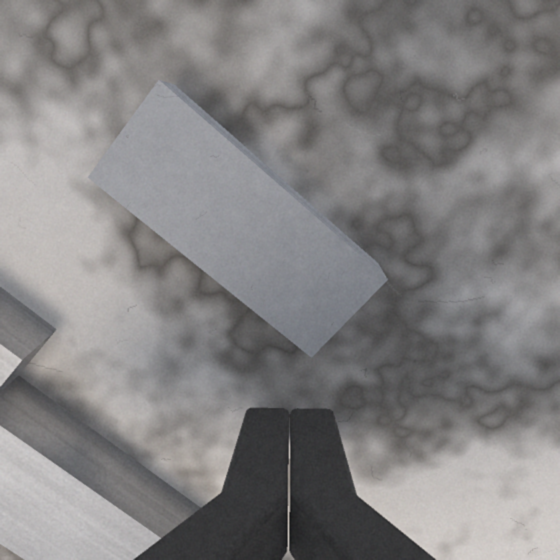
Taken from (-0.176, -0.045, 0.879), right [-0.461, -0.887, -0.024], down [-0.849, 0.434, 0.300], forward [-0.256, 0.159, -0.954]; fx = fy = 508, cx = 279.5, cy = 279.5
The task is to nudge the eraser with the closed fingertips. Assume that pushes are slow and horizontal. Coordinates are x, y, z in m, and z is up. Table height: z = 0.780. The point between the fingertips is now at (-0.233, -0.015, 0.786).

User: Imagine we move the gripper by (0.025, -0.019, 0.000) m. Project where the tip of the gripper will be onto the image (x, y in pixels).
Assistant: (316, 299)

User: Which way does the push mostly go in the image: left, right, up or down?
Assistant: up

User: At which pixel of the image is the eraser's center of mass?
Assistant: (244, 223)

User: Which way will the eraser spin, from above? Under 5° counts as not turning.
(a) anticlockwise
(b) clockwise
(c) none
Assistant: a
